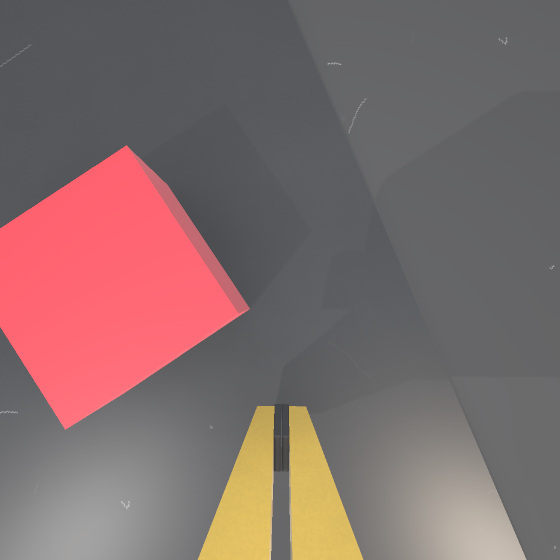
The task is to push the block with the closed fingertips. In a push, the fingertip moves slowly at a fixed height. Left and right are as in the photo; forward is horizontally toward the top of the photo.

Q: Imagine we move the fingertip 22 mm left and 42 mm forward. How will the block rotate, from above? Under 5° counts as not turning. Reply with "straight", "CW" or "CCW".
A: CCW
